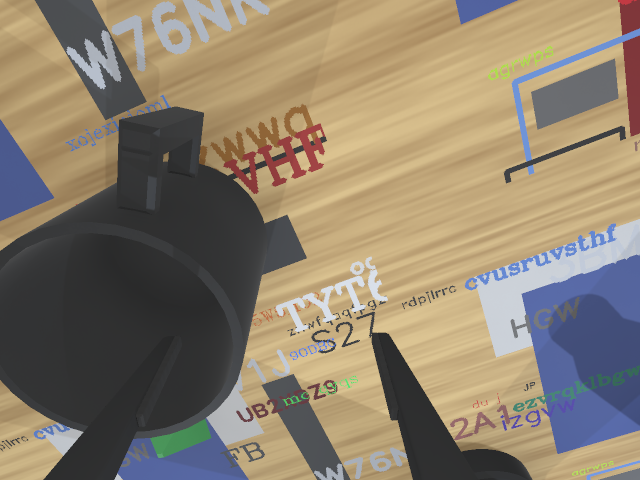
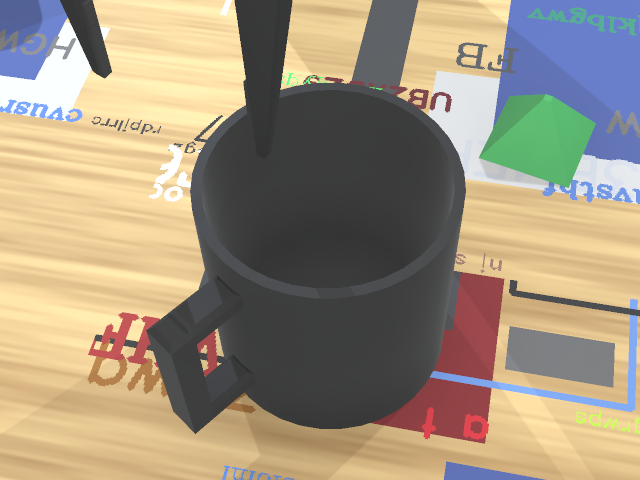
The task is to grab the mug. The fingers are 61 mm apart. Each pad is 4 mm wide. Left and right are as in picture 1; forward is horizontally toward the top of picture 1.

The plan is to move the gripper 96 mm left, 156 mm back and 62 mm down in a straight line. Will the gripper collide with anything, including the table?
Yes.
